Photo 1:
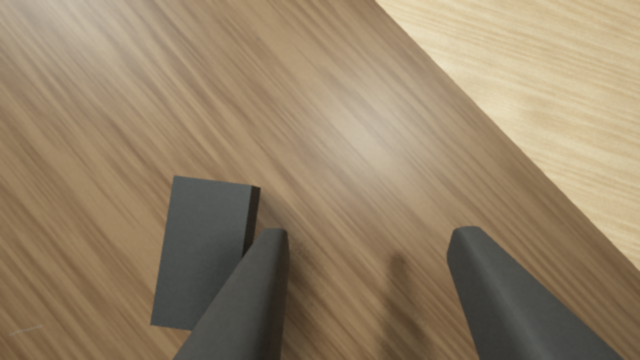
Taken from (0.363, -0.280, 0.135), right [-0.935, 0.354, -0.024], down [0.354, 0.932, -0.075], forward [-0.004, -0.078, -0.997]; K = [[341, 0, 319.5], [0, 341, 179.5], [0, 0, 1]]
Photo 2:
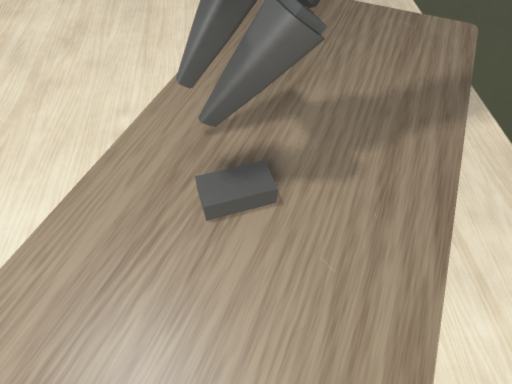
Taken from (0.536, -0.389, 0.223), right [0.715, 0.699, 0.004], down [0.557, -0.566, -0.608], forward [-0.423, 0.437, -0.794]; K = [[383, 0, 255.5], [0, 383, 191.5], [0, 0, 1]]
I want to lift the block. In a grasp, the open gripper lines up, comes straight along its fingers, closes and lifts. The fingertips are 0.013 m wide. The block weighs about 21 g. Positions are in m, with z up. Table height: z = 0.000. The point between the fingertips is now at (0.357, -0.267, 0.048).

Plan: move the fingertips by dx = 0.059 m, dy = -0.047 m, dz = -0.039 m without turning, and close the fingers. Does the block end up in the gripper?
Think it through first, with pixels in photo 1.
Open fingertips: (110, 168) and (216, 167)
Their height above the table: 0.009 m
Way in: a finger hits the block at (221, 206).
Answer: No

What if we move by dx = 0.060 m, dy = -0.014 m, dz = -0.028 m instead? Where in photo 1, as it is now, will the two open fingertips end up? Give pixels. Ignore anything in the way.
(117, 259) and (236, 259)

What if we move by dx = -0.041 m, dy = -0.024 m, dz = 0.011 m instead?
(415, 84) and (596, 81)

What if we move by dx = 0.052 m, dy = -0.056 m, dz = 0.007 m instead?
(2, 105) and (166, 102)
